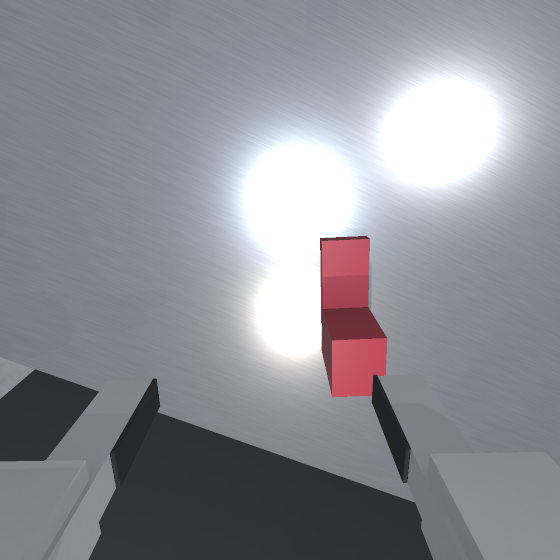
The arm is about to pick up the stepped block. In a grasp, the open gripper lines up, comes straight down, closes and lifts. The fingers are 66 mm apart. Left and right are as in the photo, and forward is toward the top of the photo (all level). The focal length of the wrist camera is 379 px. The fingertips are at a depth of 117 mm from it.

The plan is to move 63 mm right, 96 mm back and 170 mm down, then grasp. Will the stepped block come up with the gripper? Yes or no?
Yes
